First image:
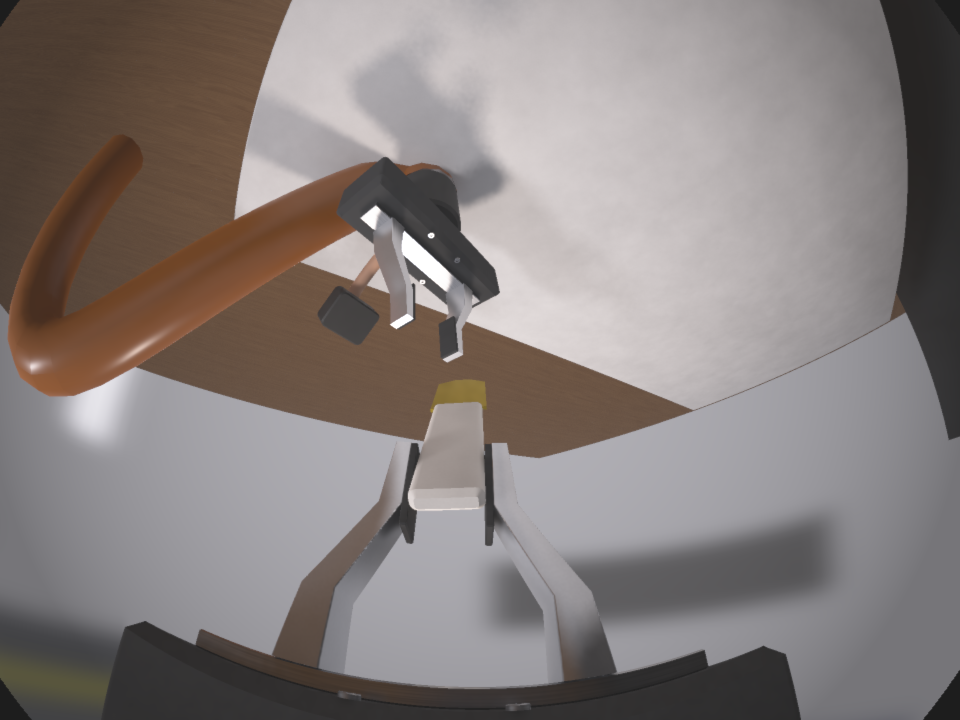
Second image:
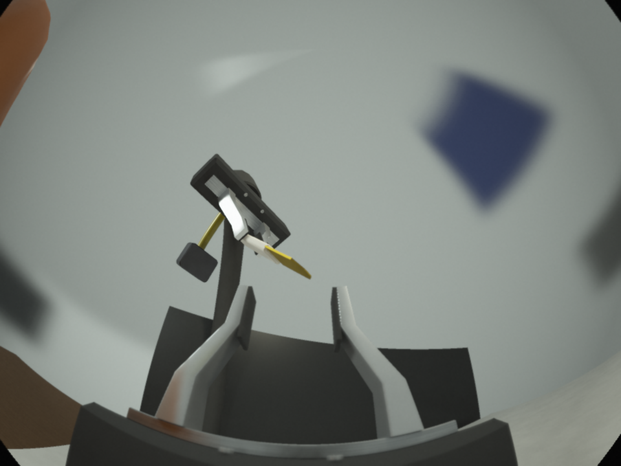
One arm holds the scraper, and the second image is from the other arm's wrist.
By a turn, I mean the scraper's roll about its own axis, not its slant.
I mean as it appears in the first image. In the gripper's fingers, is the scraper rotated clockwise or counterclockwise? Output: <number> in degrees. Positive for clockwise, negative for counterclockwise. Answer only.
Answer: -3.7

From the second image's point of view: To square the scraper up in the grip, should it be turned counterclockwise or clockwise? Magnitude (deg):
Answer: counterclockwise, 3.7°

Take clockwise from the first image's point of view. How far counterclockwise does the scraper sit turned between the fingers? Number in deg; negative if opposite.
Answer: +3.7
